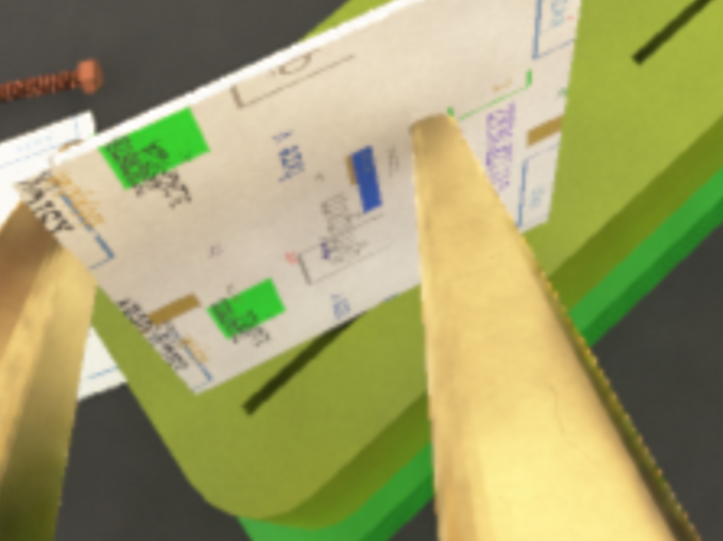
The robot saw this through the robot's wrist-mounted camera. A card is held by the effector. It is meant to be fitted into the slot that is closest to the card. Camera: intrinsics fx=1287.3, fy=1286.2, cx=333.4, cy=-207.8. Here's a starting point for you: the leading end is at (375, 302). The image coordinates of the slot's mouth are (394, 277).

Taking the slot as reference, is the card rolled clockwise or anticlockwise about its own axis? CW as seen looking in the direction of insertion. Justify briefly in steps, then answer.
Across its leading end, its midline runs from (204, 387) to (537, 221)
Matched to the slot, that would run from (226, 429) to (512, 185)
So it's rolled about 14° clockwise
Answer: Clockwise
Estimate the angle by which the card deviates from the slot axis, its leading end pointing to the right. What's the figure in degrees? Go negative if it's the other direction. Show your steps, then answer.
Leading end at (375, 302)
50 mm back along its center line: (345, 183)
If it were straight, that would be at (306, 214)
The difference has a component of 39.1 px to the right
At about 9.2 px/mm, that's 39.1 / 9.2 = 4.3 mm
Its tail end leans asin(4.3 / 50) = 5° that way, so its leading end points to the left
Answer: -5
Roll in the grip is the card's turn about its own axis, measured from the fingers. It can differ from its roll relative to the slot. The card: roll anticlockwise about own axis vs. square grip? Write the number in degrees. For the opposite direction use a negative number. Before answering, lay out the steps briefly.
Across its leading end, its midline runs from (204, 387) to (537, 221)
Square in the fingers, that would run from (193, 314) to (560, 289)
So it's rolled about 22° anticlockwise
Answer: 22
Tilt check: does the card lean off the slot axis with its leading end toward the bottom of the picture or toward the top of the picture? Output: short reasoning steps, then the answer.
Leading end at (375, 302)
50 mm back along its center line: (345, 183)
If it were straight, that would be at (306, 214)
The difference has a component of 29.7 px toward the top of the picture
At about 9.48 px/mm, that's 29.7 / 9.48 = 3.1 mm
Its tail end leans asin(3.1 / 50) = 4° that way, so its leading end points toward the bottom of the picture
Answer: Down
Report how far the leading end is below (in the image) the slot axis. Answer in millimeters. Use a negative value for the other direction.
4.4
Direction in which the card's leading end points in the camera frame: [0.09, 0.58, 0.81]
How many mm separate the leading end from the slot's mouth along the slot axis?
Unclear from nearly end-on: about 0 to 15 mm. A look from the side would help.
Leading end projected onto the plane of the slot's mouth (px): (381, 309)
